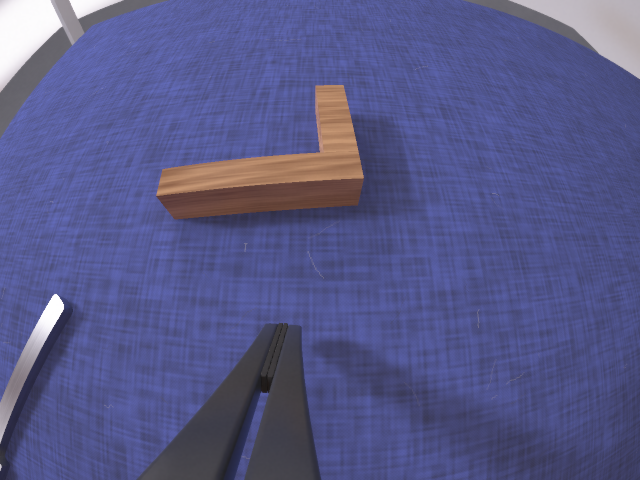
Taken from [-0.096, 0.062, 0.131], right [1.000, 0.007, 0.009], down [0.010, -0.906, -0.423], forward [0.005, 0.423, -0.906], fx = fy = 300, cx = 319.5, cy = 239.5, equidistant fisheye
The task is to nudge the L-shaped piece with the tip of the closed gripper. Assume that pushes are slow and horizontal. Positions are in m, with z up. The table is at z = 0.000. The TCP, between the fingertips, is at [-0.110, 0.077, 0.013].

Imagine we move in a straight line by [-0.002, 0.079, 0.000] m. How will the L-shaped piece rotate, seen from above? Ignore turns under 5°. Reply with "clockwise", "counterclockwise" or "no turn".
no turn
